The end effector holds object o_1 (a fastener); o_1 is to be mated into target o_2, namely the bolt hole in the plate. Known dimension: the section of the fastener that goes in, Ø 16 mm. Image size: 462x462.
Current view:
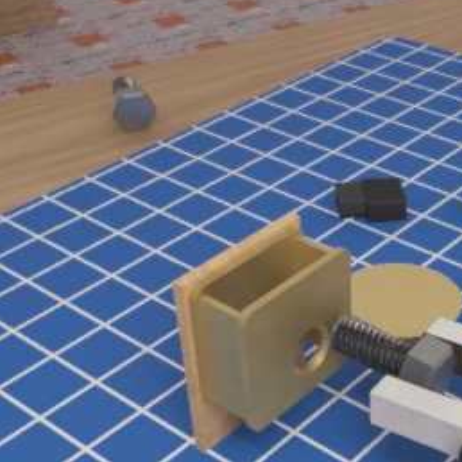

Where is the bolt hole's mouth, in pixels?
x=311, y=350

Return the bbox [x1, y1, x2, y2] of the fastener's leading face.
[329, 313, 350, 347]

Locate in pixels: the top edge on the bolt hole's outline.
x=321, y=330

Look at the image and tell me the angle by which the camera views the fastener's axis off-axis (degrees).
67.7

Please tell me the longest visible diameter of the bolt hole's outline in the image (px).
46

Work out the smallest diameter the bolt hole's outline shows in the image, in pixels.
24

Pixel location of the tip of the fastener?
x=339, y=330

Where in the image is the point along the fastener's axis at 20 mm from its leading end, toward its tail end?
x=382, y=352

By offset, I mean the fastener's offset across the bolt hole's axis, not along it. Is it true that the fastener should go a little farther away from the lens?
No

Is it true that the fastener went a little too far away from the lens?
Yes

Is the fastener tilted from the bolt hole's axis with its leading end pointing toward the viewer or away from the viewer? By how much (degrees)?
7.8° toward

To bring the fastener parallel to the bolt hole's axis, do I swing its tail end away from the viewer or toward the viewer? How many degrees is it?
7.8° toward

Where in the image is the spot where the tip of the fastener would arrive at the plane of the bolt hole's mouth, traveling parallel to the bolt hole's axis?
x=337, y=329

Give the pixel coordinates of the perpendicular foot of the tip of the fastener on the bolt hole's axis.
x=314, y=351

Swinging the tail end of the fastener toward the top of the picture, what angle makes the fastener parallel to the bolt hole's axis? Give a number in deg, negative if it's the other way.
1.2

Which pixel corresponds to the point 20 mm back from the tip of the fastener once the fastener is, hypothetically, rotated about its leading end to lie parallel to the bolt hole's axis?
x=380, y=350
